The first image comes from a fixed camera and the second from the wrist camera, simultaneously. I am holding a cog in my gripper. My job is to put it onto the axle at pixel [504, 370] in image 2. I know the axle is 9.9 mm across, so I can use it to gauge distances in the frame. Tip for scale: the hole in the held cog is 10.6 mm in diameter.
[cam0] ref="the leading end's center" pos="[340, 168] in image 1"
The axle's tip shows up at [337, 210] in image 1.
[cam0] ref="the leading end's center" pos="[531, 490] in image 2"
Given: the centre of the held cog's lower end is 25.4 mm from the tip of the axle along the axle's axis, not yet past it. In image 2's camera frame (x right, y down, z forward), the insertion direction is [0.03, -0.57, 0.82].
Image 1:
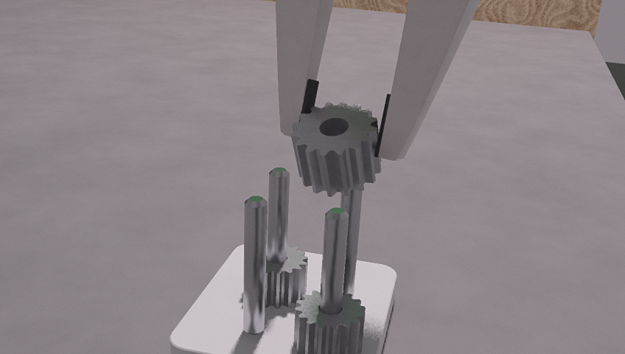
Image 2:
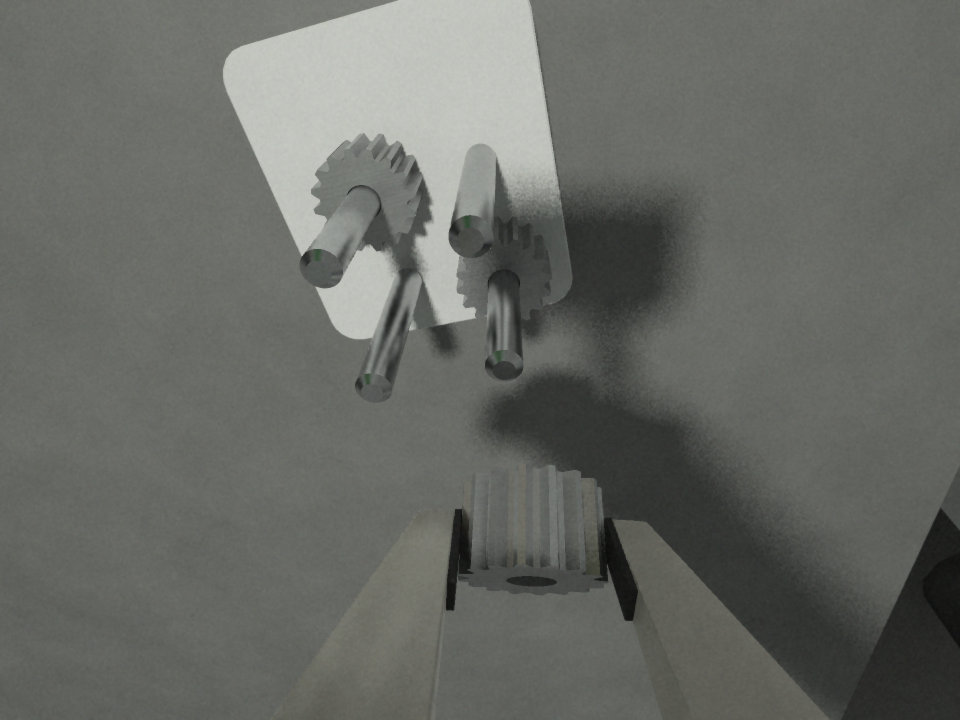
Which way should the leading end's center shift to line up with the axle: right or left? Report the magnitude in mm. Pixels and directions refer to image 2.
Left, 5.6 mm
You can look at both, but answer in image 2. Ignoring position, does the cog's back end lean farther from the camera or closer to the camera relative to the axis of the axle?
Farther
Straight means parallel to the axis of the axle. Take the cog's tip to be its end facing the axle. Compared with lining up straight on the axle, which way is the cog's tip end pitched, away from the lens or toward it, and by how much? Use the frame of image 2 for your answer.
Toward the lens, 22°
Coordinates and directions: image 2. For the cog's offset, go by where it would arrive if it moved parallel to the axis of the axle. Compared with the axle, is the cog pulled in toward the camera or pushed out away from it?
Pushed out
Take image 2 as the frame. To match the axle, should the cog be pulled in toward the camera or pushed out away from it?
Pulled in
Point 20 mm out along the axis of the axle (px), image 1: [340, 165]
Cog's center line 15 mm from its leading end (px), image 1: [335, 137]
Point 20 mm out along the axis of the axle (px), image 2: [504, 423]
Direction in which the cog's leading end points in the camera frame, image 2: [0.05, -0.84, 0.54]
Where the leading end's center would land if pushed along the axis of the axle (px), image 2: [527, 416]
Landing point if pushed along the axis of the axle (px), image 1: [336, 228]
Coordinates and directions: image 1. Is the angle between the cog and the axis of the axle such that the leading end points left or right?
Right
